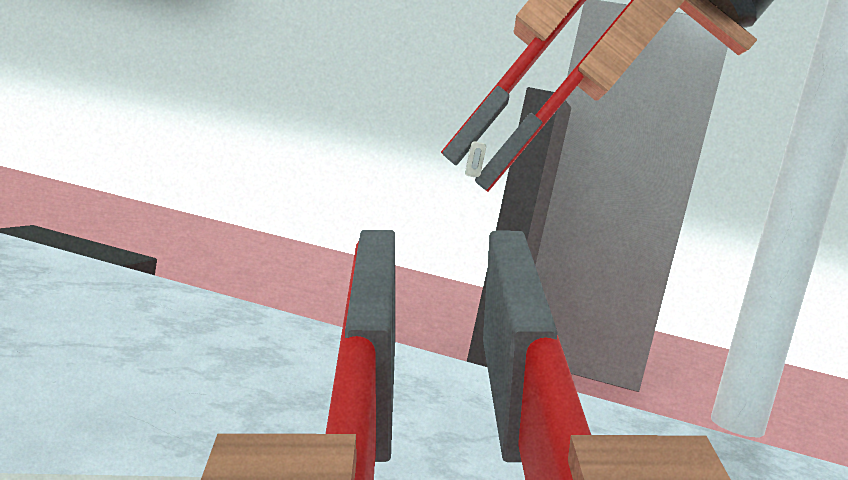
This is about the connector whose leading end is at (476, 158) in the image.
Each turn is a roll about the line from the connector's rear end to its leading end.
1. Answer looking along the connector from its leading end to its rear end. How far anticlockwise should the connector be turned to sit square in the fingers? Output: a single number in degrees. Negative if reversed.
-28
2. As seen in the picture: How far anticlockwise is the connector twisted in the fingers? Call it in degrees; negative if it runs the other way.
+28
